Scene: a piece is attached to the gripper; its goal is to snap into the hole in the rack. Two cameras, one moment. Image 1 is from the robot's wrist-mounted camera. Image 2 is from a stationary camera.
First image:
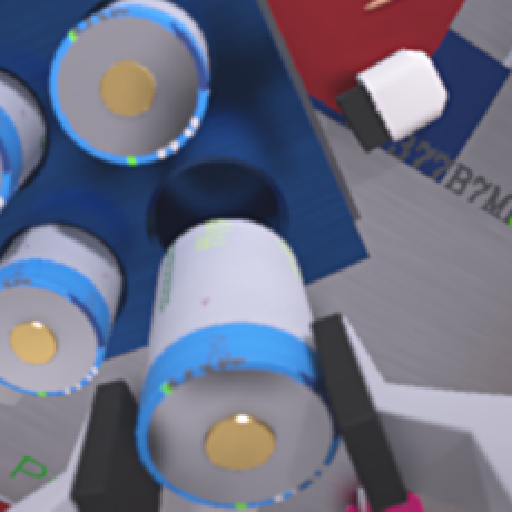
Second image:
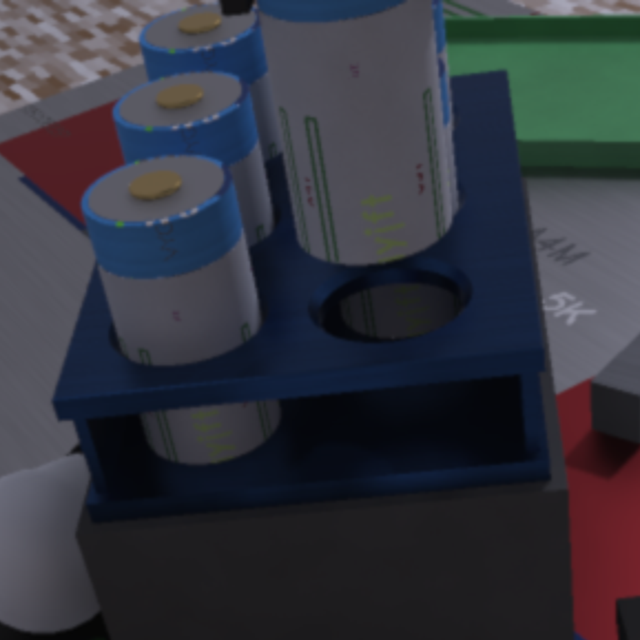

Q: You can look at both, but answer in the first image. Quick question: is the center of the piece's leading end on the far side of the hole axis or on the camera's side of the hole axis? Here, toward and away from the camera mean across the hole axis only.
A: Far side
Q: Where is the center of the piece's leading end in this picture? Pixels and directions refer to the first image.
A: [229, 282]
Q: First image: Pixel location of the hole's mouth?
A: [217, 223]
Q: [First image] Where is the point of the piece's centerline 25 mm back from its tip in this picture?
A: [232, 334]
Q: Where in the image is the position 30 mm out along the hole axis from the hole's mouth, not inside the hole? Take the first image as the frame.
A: [219, 272]
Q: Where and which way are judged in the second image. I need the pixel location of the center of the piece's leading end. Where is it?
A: [374, 226]
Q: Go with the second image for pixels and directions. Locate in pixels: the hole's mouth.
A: [389, 298]
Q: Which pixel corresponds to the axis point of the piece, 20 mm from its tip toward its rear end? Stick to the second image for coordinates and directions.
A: [362, 135]
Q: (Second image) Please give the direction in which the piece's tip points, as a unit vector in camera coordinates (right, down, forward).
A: [0.13, 0.72, 0.69]
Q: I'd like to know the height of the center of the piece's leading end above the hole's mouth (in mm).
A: 21
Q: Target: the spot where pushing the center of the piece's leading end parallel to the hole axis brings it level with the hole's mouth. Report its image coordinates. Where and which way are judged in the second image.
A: [386, 315]
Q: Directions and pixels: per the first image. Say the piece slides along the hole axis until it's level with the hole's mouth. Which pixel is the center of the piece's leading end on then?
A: [226, 247]
